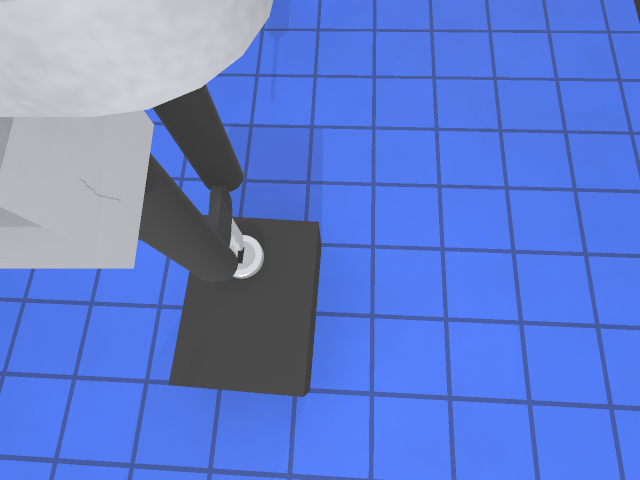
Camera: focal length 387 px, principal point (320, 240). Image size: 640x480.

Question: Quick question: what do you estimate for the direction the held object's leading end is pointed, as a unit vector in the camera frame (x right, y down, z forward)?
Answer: [-0.03, 0.25, 0.97]

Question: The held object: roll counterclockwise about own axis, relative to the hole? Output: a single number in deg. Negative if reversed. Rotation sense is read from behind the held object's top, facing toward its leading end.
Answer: 5

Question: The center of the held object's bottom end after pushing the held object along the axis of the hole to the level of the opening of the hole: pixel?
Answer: (248, 255)

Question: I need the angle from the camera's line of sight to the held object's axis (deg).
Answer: 17

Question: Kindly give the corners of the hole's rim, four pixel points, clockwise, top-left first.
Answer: (238, 246), (244, 246), (242, 263), (236, 263)

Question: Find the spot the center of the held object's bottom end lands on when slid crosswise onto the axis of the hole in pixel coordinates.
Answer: (232, 245)

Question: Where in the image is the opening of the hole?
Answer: (240, 255)

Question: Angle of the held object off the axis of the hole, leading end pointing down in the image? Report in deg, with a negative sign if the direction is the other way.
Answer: -3

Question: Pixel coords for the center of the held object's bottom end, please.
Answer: (240, 245)

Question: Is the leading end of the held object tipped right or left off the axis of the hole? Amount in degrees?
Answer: 4° left

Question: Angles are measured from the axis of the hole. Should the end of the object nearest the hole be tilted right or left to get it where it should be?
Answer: right

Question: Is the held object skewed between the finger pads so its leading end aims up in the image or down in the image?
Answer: up

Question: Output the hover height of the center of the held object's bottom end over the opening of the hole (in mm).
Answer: 14.8

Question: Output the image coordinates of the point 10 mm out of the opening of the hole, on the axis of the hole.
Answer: (235, 248)

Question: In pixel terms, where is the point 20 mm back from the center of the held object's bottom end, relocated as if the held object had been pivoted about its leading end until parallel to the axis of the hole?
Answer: (227, 229)
